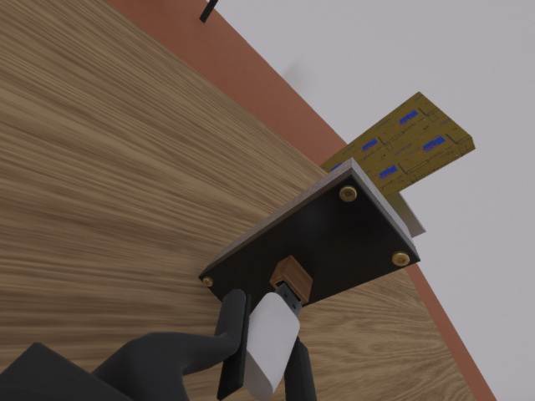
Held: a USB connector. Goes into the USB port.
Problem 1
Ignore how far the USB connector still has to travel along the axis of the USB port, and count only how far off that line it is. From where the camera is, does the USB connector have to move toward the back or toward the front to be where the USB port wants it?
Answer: back
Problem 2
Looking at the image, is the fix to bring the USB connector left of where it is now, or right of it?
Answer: The fix is to bring it left.
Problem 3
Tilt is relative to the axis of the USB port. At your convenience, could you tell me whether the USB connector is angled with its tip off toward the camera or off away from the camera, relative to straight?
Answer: Away
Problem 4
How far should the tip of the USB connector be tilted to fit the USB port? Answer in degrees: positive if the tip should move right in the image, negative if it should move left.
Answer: -5.7°
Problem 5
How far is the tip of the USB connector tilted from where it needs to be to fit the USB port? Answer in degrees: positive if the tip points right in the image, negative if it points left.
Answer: +5.7°
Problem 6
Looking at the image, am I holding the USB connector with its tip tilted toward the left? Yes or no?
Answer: No
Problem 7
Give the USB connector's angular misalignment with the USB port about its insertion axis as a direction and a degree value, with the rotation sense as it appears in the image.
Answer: anticlockwise 4.4 deg
